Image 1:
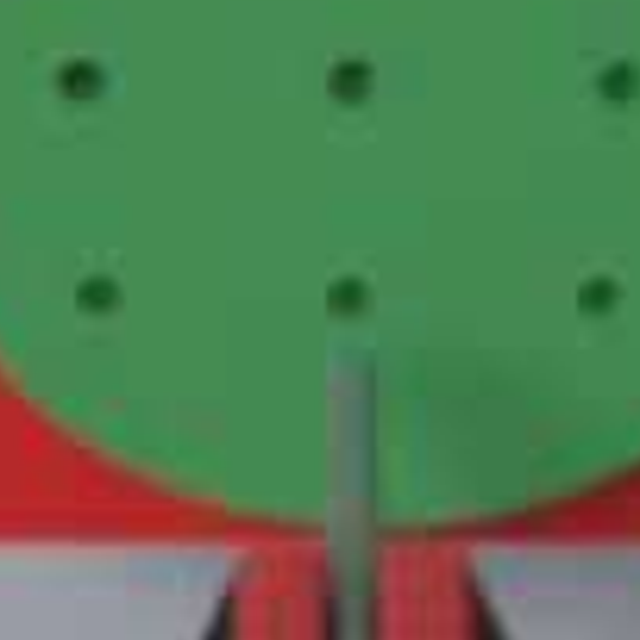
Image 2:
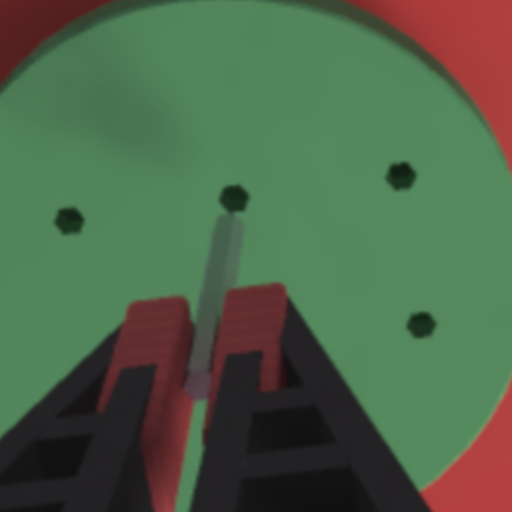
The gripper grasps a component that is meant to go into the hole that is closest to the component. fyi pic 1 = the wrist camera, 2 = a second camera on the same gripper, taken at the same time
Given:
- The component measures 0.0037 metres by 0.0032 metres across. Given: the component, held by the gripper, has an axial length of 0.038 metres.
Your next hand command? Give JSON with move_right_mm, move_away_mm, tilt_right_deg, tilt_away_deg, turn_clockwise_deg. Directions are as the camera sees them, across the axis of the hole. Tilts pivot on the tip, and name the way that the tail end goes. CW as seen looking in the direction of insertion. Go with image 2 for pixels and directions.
{"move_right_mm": 0.0, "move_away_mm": 0.0, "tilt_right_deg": 0, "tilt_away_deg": 0, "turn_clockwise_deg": 0}
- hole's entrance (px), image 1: (350, 298)
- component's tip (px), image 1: (351, 364)
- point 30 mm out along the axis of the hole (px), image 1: (353, 549)
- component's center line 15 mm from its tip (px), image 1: (352, 492)
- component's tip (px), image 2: (229, 226)
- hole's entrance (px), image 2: (234, 198)
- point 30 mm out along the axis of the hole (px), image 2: (214, 307)
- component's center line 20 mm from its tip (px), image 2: (216, 299)
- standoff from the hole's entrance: 9 mm
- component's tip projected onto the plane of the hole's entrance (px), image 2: (234, 198)
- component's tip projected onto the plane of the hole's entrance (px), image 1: (350, 298)

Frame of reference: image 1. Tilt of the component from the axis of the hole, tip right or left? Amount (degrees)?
0°
